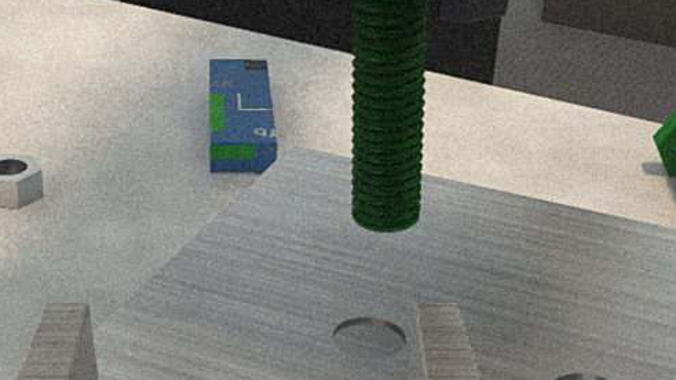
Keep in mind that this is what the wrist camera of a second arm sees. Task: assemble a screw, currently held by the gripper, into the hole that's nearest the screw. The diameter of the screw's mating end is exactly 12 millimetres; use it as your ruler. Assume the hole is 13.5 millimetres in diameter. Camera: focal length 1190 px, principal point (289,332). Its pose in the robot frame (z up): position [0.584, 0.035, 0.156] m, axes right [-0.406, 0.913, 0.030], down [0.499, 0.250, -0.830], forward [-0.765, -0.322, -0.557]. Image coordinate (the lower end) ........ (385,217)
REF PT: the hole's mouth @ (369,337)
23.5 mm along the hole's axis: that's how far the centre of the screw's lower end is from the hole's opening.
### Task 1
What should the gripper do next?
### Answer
Tilt the screw's upper end 3° to the right, pivoting on its lower end. Move the screw 1 mm to the left and 3 mm toward the viewer. Then push it straight in.
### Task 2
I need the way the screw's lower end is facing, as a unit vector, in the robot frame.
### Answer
[-0.03, 0.05, -1.00]
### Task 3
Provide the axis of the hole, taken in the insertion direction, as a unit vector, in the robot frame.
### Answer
[0.00, 0.00, -1.00]
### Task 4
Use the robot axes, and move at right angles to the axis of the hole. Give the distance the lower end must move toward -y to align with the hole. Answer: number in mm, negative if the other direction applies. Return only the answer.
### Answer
0
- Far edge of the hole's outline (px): (371,317)
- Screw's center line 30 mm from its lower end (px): (389,50)
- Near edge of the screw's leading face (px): (384,233)
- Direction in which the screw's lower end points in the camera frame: [0.03, 0.82, 0.57]
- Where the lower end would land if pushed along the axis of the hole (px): (376,330)
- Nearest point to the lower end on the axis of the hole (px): (378,223)
